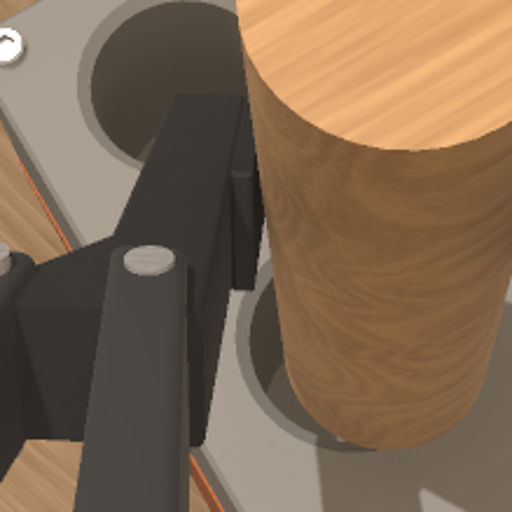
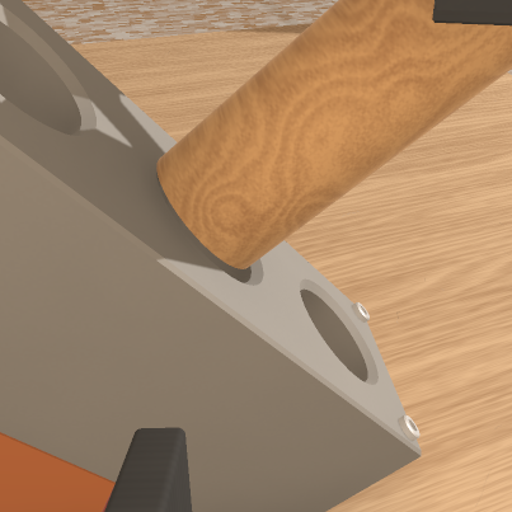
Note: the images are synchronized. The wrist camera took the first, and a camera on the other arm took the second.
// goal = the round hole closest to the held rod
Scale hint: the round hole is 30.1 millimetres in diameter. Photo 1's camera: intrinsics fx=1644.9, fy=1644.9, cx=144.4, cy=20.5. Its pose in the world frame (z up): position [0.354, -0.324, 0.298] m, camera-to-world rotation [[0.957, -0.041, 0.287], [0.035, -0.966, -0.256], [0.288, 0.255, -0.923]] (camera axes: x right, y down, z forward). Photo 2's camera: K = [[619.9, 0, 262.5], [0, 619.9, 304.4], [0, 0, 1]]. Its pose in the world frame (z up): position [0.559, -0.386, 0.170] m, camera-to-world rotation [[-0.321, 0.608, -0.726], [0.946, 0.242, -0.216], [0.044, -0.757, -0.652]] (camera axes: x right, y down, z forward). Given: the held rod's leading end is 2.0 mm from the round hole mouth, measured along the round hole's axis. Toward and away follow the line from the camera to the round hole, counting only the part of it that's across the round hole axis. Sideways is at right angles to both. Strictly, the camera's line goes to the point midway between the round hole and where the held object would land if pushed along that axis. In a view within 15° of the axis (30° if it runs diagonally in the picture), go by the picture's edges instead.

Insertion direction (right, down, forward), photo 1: [0.11, 0.44, 0.89]
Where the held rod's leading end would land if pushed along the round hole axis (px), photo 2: (199, 218)
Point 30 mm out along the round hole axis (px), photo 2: (318, 134)
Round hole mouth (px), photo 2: (213, 223)
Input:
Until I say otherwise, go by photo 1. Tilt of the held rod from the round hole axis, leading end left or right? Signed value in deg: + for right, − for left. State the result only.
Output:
0
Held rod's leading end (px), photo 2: (206, 212)
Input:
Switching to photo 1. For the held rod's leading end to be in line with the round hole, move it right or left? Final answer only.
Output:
Left
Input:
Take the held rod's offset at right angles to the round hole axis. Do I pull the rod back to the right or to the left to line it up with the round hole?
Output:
left
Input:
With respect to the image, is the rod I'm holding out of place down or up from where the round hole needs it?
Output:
down
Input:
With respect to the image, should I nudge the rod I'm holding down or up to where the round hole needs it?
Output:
up
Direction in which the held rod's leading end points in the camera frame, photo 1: [0.11, 0.46, 0.88]
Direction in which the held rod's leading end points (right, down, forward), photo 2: [-0.77, 0.55, 0.33]
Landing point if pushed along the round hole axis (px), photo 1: (384, 352)
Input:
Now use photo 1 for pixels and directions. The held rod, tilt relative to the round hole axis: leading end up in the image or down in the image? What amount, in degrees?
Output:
Down, 1 degree
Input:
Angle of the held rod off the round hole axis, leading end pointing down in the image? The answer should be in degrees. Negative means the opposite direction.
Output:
1
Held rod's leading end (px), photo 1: (384, 348)
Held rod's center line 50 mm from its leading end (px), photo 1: (391, 231)
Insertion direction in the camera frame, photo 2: [-0.75, 0.57, 0.34]
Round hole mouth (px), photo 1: (349, 336)
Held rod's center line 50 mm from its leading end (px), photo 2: (402, 52)
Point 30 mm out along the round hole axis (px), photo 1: (350, 276)
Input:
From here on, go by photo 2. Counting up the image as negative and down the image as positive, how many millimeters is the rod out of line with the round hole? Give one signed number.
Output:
-3 mm
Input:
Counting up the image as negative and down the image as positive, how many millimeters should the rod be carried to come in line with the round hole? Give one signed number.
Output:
+3 mm
